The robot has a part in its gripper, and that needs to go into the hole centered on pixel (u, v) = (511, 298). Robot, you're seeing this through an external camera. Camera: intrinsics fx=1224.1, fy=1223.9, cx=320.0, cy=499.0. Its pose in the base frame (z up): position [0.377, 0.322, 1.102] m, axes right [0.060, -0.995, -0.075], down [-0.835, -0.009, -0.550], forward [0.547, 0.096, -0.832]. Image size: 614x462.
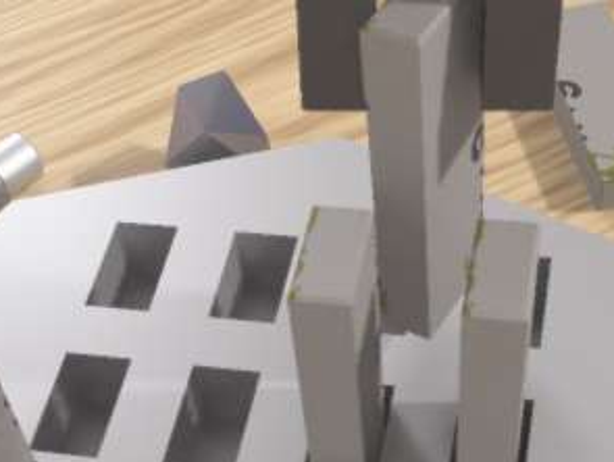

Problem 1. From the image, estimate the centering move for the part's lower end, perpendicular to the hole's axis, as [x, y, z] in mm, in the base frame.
[9.2, -15.4, 0.0]

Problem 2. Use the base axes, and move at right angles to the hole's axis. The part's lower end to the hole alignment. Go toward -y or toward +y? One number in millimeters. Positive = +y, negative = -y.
-15

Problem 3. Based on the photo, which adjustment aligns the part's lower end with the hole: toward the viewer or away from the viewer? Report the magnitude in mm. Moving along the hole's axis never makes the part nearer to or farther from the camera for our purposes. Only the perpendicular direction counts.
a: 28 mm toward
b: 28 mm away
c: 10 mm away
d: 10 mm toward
c

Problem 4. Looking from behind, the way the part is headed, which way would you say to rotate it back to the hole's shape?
Counterclockwise.

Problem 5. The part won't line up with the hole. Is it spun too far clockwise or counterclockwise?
It's spun 21° too far clockwise.

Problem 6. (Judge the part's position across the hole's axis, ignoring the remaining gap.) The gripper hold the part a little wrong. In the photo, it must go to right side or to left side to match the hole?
Right side

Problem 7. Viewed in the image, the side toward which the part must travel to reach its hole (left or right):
Right

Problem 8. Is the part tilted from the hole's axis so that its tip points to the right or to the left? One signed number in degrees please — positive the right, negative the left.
+1

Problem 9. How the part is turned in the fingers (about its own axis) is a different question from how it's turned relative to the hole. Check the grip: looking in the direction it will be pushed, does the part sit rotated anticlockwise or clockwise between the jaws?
It sits rotated clockwise between the jaws.

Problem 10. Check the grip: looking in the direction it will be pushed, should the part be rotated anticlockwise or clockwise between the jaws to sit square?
It should be rotated anticlockwise between the jaws.

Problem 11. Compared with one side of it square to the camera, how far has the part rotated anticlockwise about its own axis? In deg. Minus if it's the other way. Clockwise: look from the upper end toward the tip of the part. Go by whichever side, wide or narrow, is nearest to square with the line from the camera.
-30

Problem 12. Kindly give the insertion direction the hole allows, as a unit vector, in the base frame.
[0.00, 0.00, -1.00]

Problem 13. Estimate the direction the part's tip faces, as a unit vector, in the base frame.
[-0.02, -0.02, -1.00]

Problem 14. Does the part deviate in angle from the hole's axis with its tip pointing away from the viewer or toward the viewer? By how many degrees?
Toward, 1°

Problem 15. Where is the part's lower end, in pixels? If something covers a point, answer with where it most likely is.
[433, 297]

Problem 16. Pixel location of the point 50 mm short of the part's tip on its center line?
[426, 71]

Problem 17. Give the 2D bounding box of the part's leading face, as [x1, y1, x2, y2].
[388, 257, 476, 339]

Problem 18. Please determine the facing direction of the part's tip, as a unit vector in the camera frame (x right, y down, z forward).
[0.10, 0.57, 0.82]

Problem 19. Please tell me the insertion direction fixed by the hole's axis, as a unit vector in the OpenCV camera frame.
[0.08, 0.55, 0.83]

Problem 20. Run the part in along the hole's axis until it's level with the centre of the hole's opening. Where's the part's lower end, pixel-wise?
[433, 334]
